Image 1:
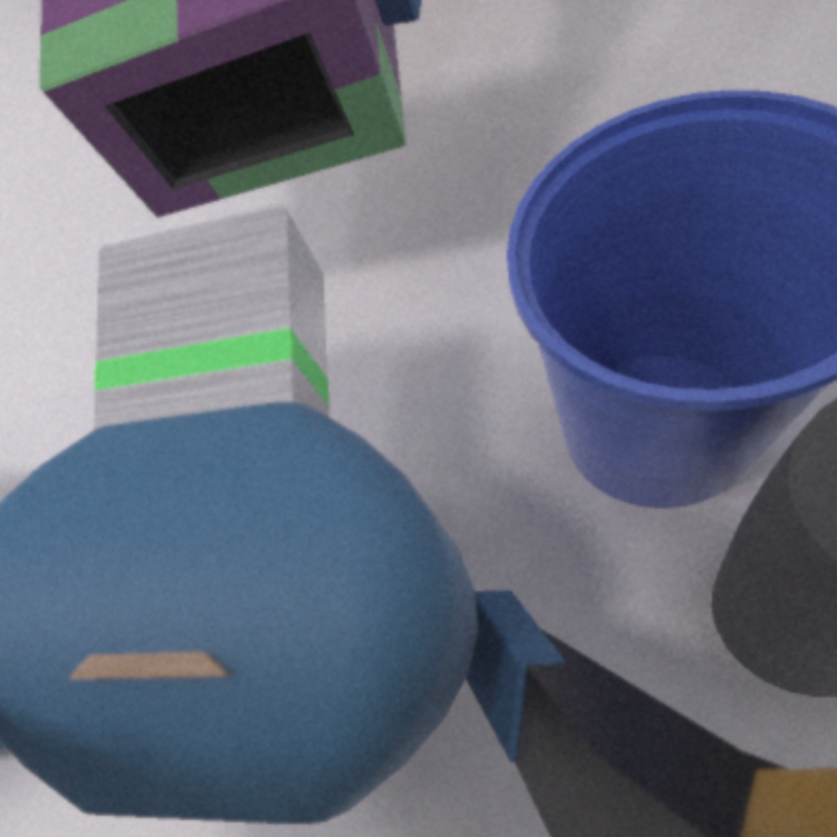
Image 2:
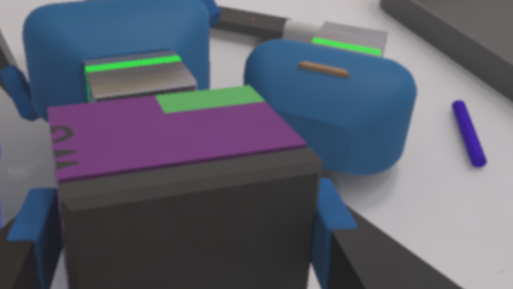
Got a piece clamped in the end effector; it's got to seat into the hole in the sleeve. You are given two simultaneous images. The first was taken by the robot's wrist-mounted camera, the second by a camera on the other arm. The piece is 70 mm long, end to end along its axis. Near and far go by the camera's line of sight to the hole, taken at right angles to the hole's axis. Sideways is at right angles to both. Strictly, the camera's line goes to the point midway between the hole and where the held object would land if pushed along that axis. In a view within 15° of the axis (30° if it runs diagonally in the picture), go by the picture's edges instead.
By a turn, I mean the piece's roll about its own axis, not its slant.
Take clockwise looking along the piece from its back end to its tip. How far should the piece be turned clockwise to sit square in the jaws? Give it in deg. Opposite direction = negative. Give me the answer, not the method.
21.8
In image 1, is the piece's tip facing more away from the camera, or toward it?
away
